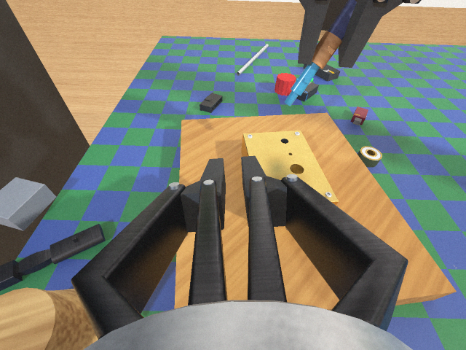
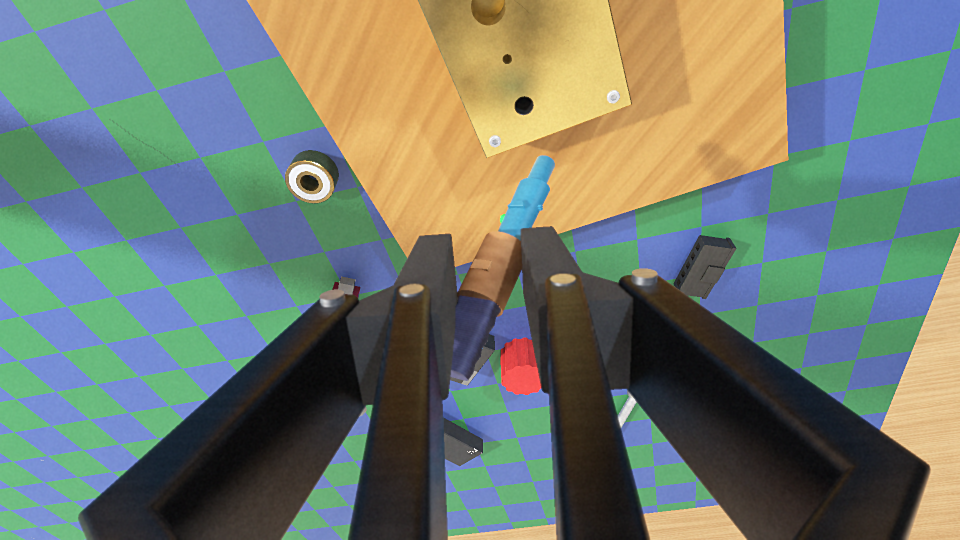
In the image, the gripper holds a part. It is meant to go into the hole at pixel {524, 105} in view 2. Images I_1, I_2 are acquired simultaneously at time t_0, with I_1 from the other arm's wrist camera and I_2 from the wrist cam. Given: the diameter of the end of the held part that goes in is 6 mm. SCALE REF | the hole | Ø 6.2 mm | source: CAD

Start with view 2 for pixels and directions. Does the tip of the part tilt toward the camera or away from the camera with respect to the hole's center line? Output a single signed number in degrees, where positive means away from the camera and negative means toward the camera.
-17
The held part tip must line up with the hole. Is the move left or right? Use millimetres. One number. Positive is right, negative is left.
-3.5
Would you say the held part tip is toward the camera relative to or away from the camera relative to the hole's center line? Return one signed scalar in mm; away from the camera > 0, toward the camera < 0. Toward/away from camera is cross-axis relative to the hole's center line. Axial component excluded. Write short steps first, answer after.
View 2: tip at (545, 162), hole at (524, 105)
View 1: tip at (287, 104), hole at (284, 140)
Let g be the gap along the axis, d the offset away from view 2's camera, and s the offset to the right in view 2
s ≈ 3.5 mm
In view 2 it looks 17.2 mm out along the axis: 0.37 g + 0.93 d - 0.02 s = 17.2
In view 1 it looks 27.7 mm out along the axis: 0.79 g + 0.59 d - 0.18 s = 27.7
Solving: g = 31.3 mm, d = 6.1 mm
=> 6.1
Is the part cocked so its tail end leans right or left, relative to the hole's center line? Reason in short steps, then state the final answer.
Tip at (545, 162)
50 mm back along its center line: (480, 300)
If it were straight, that would be at (567, 265)
The difference has a component of 95.5 px left
At about 4.09 px/mm, that's 95.5 / 4.09 = 23.3 mm
Its tail end leans asin(23.3 / 50) = 28° that way, so its tip points right
=> Left
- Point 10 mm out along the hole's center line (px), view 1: (287, 131)
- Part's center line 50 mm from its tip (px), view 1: (332, 38)
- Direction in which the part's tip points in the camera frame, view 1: [-0.49, 0.74, 0.46]
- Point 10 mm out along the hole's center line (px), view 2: (526, 117)
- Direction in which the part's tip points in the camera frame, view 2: [0.39, -0.82, 0.43]
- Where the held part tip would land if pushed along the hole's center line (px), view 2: (537, 119)
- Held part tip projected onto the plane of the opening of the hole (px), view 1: (279, 136)
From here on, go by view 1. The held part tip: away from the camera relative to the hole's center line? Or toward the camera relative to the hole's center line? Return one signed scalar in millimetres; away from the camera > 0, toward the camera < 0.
4.8
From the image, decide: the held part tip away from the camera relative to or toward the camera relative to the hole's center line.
Away
